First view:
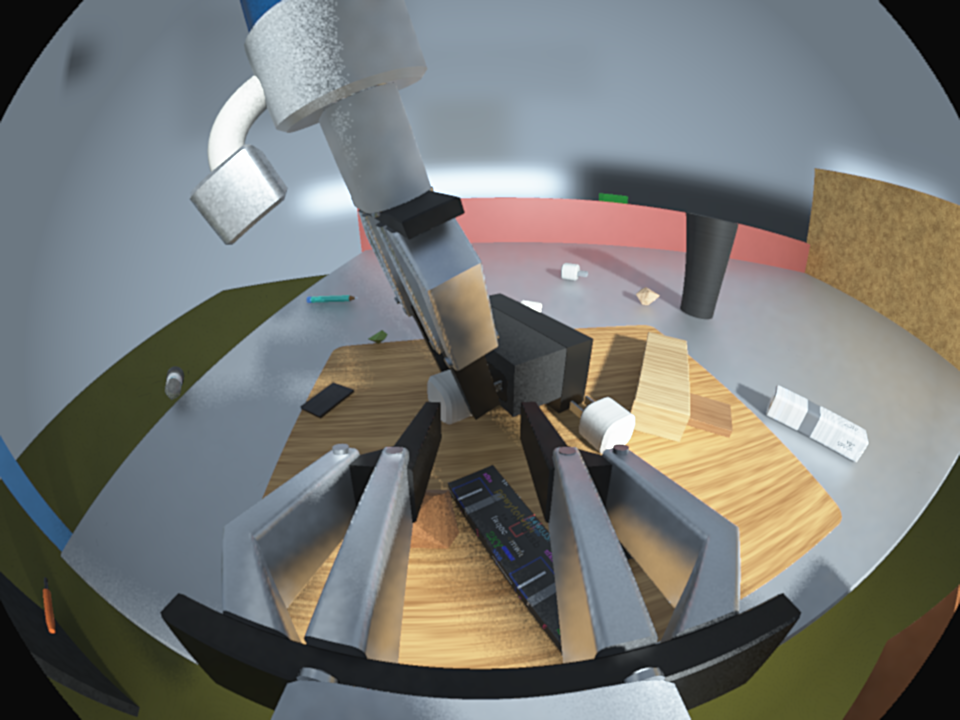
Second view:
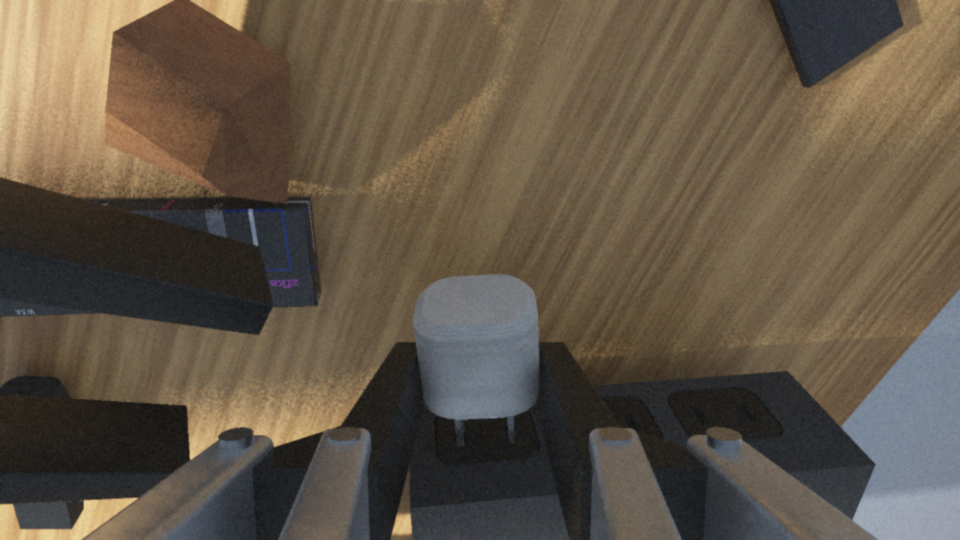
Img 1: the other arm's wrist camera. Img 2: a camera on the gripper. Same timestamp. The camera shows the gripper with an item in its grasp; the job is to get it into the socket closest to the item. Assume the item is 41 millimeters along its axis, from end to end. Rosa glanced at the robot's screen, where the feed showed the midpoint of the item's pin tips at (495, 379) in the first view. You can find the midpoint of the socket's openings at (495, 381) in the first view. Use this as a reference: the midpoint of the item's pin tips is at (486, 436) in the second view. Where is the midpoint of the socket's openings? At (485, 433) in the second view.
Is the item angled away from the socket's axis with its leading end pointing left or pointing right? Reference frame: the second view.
Right
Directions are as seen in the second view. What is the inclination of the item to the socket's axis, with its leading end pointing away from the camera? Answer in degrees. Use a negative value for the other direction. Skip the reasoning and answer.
+1
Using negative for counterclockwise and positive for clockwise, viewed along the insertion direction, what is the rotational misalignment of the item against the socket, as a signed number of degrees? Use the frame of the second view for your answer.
+6°
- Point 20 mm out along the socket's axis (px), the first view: (467, 391)
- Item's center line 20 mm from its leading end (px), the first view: (467, 389)
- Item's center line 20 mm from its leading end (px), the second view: (480, 374)
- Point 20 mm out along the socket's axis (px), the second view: (485, 370)
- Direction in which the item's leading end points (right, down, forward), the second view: [0.07, 0.87, 0.48]
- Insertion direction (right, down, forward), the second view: [0.00, 0.89, 0.46]
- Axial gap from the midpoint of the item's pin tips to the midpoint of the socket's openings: 0.6 mm
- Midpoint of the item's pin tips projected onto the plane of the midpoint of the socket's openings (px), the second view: (486, 438)
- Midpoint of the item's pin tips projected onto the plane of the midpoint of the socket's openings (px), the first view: (496, 379)
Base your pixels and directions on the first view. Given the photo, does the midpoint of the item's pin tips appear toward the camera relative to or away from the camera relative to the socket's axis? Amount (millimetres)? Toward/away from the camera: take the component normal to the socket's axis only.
Toward, 1.2 mm
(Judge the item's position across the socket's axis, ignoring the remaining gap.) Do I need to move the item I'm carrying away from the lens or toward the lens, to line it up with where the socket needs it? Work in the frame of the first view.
I need to move it away from the lens.
